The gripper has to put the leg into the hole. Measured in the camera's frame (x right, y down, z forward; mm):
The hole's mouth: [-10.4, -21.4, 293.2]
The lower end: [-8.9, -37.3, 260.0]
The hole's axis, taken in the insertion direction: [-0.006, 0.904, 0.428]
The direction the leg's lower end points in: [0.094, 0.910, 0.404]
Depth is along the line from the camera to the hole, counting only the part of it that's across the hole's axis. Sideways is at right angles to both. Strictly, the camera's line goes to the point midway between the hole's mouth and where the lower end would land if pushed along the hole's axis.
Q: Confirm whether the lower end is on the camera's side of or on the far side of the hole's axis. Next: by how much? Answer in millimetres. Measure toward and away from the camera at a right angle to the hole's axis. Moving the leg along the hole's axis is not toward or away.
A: 23 mm to the camera's side

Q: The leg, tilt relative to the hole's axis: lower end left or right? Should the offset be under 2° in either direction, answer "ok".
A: Right

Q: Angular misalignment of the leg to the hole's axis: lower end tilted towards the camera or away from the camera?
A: Towards
